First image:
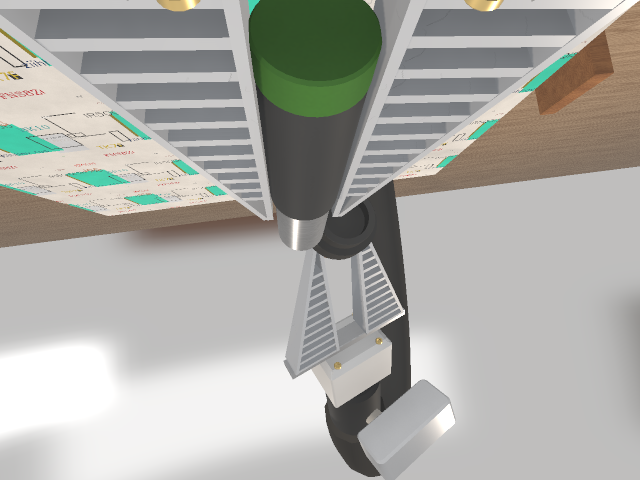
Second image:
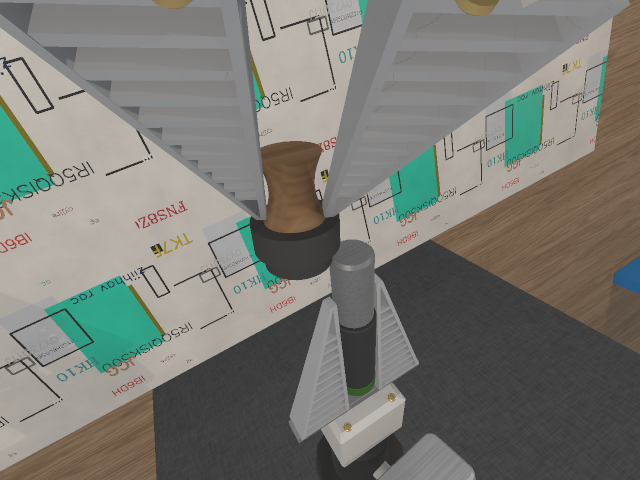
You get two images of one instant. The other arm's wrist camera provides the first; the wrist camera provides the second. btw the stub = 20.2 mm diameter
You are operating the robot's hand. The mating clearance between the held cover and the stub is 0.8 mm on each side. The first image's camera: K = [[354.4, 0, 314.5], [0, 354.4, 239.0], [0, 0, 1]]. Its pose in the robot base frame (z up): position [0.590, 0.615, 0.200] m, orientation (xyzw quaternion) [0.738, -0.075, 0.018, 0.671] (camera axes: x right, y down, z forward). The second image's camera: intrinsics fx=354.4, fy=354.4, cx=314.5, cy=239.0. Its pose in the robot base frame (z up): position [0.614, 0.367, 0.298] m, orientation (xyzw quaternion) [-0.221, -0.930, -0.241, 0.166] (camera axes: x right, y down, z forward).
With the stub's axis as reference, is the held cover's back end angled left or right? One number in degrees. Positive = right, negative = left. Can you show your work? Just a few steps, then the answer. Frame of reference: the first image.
Leading end at (346, 215)
30 mm back along its center line: (333, 231)
If it were straight, that would be at (338, 235)
The difference has a component of 6.4 px left
At about 1.82 px/mm, that's 6.4 / 1.82 = 3.5 mm
Its back end leans asin(3.5 / 30) = 7° that way, so its leading end points right
Answer: -7
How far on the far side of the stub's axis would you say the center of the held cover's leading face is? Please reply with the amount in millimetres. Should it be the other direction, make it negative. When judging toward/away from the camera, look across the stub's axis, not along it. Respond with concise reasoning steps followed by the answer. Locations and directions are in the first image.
The first image: leading end at (346, 215), stub at (300, 230)
The second image: leading end at (298, 259), stub at (351, 251)
Let g be the gap along the axis, d the offset away from the first image's camera, and s the offset to the right in the first image
s ≈ 18.8 mm
In the first image it looks -8.3 mm out along the axis: 0.33 g - 0.93 d + 0.17 s = -8.3
In the second image it looks -2.5 mm out along the axis: 0.75 g + 0.42 d - 0.52 s = -2.5
Solving: g = 2.3 mm, d = 13.2 mm
Answer: 13.2
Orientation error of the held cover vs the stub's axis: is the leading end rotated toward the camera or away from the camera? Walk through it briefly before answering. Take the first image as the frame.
Leading end at (346, 215)
30 mm back along its center line: (333, 231)
If it were straight, that would be at (338, 235)
The difference has a component of 3.2 px away from the camera
At about 1.71 px/mm, that's 3.2 / 1.71 = 1.9 mm
Its back end leans asin(1.9 / 30) = 4° that way, so its leading end points toward the camera
Answer: toward
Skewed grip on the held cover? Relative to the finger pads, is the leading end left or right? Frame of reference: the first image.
left
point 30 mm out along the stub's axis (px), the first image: (299, 248)
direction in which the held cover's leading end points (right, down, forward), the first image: [0.16, -0.21, -0.96]
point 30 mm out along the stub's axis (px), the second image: (349, 192)
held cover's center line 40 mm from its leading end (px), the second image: (289, 169)
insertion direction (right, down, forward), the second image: [0.09, 0.77, 0.63]
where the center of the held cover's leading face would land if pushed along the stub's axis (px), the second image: (299, 263)
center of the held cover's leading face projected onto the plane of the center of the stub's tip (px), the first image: (347, 214)
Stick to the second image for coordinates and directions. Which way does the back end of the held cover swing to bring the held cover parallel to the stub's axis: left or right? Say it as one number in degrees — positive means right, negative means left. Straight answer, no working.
-2
